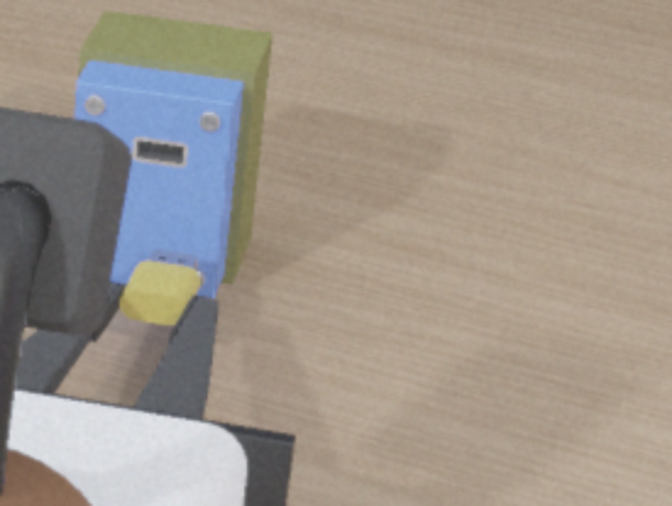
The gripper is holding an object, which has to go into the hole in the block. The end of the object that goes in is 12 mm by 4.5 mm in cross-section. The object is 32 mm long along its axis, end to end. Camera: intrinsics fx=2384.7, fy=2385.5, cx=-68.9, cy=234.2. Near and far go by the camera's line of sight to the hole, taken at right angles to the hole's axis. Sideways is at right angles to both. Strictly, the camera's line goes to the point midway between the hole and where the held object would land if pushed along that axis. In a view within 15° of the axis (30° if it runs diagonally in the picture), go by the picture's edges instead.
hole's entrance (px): [160, 152]
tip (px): [175, 259]
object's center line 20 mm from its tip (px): [161, 289]
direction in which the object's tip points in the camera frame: [0.26, -0.37, 0.89]
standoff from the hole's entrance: 7.5 mm
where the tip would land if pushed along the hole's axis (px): [180, 247]

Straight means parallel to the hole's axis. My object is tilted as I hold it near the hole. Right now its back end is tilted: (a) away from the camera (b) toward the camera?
b

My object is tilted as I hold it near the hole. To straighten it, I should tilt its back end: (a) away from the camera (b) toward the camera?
a

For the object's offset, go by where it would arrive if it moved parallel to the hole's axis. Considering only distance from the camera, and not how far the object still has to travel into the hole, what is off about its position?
It is too far from the camera

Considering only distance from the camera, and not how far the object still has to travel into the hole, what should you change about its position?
Move it closer to the camera

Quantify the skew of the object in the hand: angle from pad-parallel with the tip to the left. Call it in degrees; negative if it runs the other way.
0.4
